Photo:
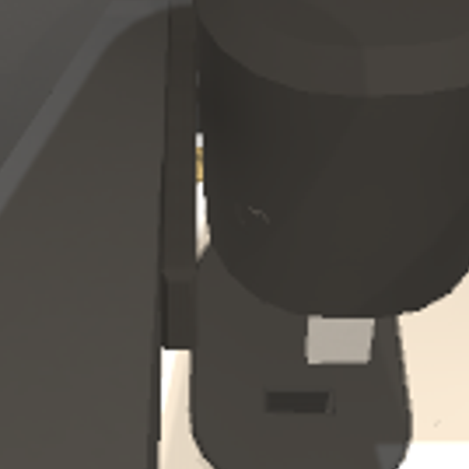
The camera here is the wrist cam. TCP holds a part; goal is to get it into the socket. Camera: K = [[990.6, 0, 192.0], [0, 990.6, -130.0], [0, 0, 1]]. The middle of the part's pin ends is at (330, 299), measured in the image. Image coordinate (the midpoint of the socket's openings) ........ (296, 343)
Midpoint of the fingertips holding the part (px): (342, 26)
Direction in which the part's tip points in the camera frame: [0.04, 0.78, 0.62]
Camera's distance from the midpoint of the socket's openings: 12.8 cm
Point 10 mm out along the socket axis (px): (302, 299)
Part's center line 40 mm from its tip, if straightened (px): (371, 58)
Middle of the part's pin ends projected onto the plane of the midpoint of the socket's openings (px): (323, 340)
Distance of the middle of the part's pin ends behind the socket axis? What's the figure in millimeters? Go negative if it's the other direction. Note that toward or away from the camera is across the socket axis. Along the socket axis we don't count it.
1
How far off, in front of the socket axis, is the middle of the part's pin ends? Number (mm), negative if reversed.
-1
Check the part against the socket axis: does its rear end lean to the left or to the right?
Left
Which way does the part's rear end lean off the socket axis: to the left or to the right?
Left
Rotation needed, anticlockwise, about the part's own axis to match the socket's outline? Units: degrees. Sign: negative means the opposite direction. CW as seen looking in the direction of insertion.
-1
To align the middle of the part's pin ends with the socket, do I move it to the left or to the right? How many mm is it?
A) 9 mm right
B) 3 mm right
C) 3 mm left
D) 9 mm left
C
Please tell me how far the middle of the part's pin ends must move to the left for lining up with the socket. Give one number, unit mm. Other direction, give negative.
3
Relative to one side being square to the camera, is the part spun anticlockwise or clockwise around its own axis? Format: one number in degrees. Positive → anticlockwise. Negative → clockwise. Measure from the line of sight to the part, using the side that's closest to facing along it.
11
